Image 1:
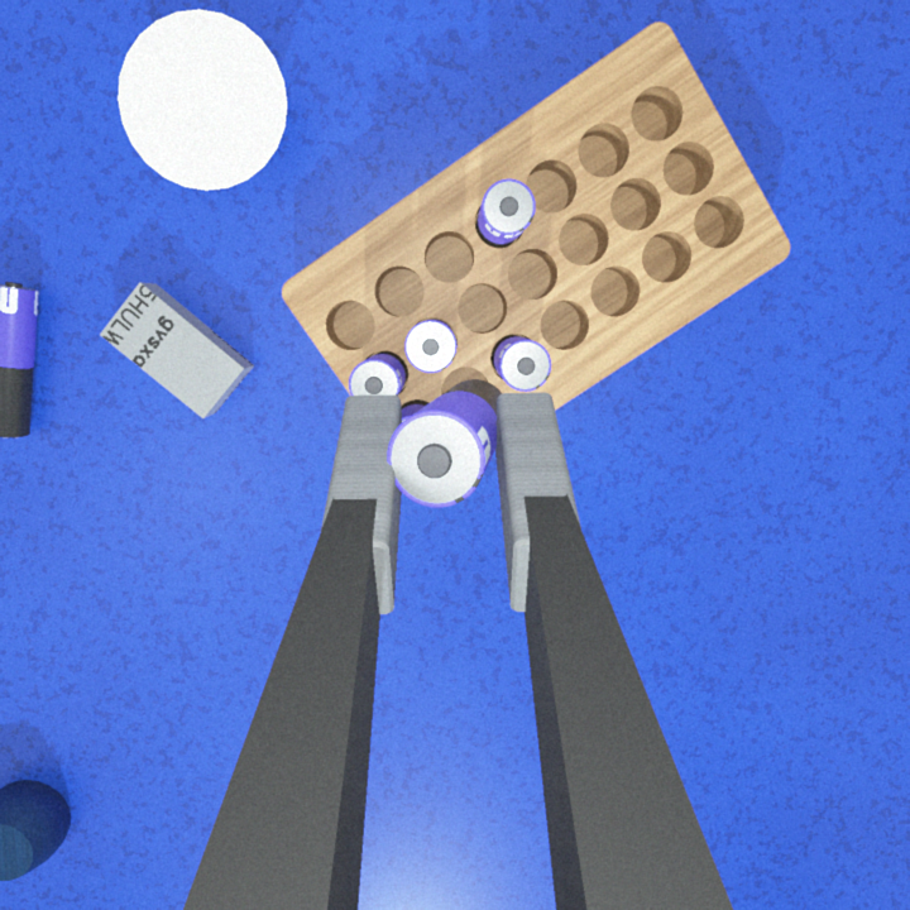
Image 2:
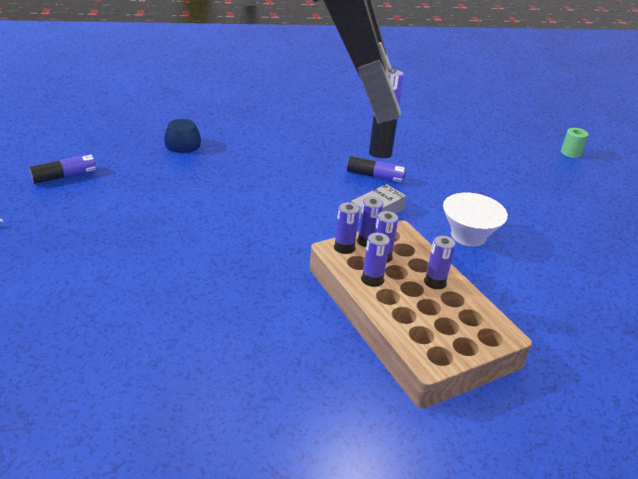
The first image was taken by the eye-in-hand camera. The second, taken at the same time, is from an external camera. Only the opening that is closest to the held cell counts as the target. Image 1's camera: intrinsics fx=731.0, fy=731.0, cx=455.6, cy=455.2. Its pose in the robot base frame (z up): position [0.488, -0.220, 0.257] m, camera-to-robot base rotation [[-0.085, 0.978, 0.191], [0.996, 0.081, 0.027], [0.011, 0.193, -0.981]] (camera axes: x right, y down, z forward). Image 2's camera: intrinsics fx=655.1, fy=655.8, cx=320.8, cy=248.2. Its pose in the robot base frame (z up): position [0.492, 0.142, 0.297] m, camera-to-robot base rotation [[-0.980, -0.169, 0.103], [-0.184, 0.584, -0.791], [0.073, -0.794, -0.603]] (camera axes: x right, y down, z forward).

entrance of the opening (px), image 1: (465, 391)
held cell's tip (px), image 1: (475, 413)
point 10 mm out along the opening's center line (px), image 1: (466, 394)
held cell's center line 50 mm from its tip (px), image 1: (435, 460)
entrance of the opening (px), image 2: (358, 262)
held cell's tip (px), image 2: (380, 154)
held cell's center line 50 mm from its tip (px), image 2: (391, 71)
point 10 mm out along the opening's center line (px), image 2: (359, 251)
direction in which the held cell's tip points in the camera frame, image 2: [-0.09, 0.87, 0.48]
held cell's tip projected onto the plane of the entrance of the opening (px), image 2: (364, 263)
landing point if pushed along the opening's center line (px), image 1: (465, 377)

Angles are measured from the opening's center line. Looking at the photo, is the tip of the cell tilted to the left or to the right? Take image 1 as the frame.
To the right.

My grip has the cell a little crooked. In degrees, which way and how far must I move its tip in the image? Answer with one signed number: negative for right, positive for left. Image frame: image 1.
8.7°

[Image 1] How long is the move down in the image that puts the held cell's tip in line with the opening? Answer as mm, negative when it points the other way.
4.3

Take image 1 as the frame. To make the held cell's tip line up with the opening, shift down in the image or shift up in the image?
down

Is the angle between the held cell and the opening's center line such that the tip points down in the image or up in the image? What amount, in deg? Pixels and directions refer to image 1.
0.0 degrees

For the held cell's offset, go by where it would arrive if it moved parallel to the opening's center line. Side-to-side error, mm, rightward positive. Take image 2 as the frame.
4.3 mm
